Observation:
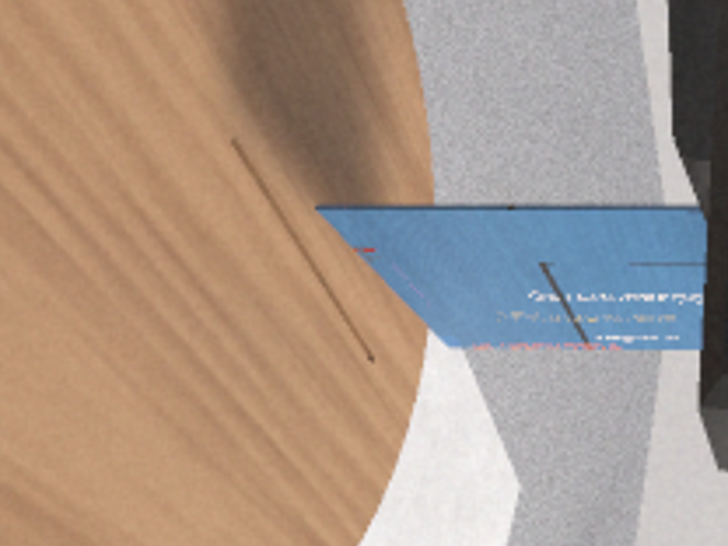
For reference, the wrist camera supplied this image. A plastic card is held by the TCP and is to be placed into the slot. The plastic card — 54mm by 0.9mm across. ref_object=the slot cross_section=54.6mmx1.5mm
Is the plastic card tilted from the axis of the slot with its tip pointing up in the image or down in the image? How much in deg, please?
0.0°

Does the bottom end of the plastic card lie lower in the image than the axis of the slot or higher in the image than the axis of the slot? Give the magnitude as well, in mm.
Lower, 3.6 mm

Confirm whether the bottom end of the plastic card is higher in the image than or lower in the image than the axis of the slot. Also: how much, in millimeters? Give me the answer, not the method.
Lower, 3.6 mm

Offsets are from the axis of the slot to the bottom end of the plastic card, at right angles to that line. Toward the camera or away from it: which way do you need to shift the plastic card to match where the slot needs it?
Toward

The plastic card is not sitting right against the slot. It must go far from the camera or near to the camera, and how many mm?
Near to the camera, by 3.5 mm.

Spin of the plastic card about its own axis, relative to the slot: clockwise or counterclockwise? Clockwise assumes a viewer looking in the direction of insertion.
Counterclockwise

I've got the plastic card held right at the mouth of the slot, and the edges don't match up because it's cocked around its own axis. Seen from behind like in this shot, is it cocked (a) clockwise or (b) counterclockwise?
b

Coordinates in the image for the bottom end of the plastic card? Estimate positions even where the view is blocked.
[391, 287]

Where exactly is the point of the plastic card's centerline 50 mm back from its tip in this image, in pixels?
[684, 289]

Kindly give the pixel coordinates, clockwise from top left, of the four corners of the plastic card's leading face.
[320, 208], [445, 340], [445, 345], [318, 214]

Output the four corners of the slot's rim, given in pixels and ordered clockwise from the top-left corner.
[237, 140], [372, 354], [370, 360], [233, 147]

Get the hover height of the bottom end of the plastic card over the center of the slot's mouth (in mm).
11.8 mm

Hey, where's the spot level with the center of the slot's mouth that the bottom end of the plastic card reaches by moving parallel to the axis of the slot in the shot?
[324, 286]
